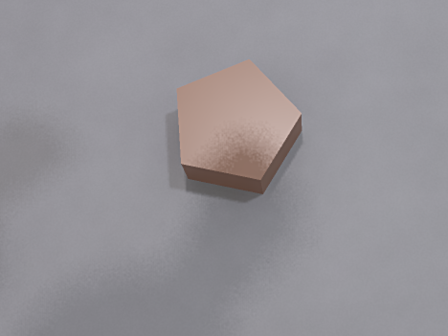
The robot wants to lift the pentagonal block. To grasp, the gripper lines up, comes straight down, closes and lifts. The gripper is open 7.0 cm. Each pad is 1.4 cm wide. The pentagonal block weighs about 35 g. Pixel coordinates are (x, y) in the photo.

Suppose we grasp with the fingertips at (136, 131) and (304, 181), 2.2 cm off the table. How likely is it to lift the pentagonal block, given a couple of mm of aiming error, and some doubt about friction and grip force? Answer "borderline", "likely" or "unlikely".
borderline
